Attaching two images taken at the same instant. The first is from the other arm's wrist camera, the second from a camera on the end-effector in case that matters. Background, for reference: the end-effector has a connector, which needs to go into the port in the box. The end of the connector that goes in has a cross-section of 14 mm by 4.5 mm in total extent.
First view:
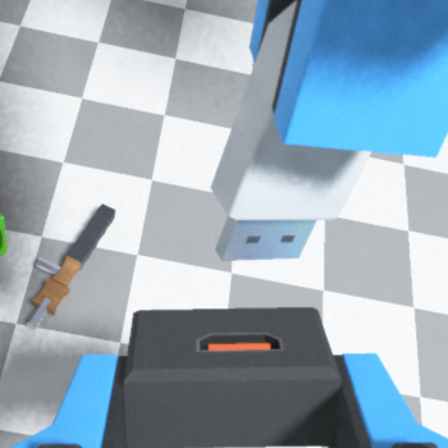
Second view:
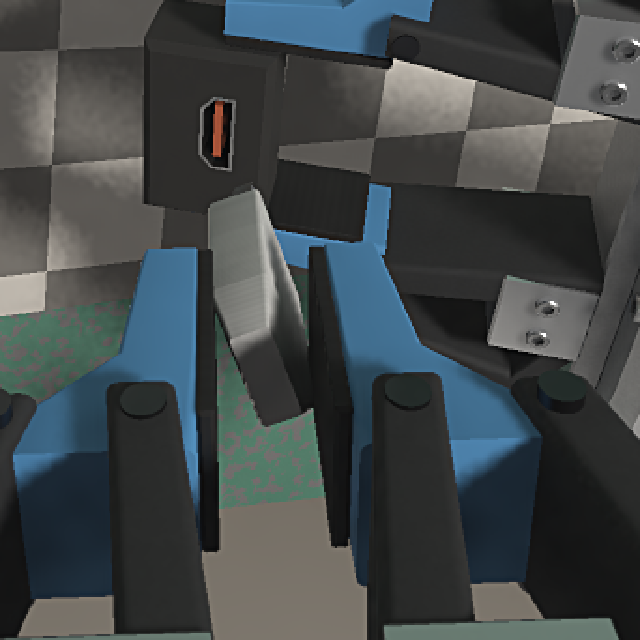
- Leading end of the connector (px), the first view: x=254, y=251
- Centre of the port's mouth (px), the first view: x=239, y=342
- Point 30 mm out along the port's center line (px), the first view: x=241, y=187
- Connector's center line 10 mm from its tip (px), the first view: x=277, y=199
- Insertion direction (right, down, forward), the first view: [0.01, 0.92, 0.39]
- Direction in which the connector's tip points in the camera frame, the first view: [-0.28, 0.79, 0.54]
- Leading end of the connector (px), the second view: x=252, y=225
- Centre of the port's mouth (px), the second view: x=216, y=134
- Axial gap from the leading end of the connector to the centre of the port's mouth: 23.3 mm
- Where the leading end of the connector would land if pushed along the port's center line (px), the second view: x=276, y=136
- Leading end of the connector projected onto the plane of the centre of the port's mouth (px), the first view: x=251, y=376

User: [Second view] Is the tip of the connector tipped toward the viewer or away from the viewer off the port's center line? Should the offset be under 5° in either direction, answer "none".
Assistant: Away

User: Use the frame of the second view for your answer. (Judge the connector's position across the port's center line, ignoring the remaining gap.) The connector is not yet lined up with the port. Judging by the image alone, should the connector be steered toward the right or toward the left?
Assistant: Toward the left

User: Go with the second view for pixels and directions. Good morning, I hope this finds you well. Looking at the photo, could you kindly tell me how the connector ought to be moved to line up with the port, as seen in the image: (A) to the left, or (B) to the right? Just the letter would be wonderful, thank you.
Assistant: A

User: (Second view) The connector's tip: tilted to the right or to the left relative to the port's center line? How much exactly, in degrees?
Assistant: 8° left

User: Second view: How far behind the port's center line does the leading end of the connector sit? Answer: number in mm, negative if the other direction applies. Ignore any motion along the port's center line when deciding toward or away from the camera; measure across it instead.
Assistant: -3.4

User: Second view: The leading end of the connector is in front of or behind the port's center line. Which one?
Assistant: In front

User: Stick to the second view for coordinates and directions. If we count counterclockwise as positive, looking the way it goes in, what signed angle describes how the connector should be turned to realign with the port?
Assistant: -24°

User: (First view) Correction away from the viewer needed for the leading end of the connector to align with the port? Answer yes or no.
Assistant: Yes

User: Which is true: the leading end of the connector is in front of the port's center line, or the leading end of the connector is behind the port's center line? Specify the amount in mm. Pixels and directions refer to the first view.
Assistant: 10.4 mm in front
